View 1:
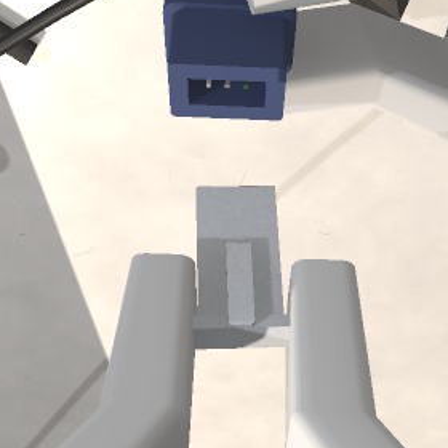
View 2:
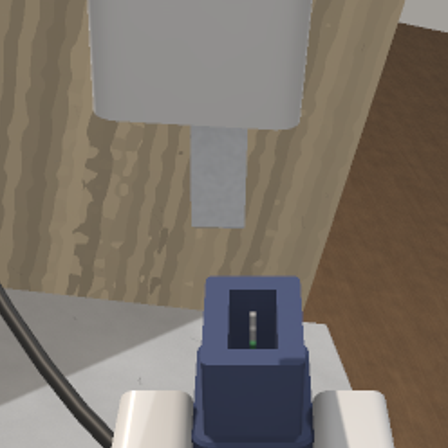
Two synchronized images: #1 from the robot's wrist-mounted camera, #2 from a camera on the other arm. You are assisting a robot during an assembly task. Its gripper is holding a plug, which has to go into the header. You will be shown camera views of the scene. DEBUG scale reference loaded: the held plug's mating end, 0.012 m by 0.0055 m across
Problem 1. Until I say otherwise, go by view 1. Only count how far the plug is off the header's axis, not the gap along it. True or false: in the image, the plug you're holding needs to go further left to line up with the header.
True
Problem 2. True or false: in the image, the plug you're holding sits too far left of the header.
False
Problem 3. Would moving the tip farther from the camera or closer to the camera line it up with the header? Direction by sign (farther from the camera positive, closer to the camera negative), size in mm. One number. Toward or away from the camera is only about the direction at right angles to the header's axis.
-3.6
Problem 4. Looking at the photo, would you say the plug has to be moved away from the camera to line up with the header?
No
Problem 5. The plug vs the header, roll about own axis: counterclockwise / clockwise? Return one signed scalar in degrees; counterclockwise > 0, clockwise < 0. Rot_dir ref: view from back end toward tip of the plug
0
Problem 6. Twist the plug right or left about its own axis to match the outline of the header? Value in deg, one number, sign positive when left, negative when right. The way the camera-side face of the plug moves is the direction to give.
0
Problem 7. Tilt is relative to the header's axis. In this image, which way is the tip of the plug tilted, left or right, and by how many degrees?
Left, 4 degrees
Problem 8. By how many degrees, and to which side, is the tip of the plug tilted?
4° to the left
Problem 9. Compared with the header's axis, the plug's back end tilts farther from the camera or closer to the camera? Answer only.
Closer
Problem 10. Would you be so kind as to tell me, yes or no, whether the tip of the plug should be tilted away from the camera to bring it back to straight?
No
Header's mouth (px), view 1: (226, 93)
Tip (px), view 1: (235, 196)
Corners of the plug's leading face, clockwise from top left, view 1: (195, 185), (274, 184), (273, 206), (196, 207)
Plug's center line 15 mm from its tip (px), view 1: (238, 278)
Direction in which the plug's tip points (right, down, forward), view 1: [-0.05, -0.87, 0.48]
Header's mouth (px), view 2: (252, 318)
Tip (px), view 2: (219, 197)
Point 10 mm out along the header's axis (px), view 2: (252, 246)
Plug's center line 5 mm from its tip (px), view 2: (219, 156)
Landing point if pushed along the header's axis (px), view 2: (222, 327)
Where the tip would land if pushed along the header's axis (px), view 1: (238, 109)
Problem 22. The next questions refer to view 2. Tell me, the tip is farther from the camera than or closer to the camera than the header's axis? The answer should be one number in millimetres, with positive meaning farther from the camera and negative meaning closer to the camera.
-1.9
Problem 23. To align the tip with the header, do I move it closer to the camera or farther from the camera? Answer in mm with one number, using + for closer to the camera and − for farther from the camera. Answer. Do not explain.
-1.9
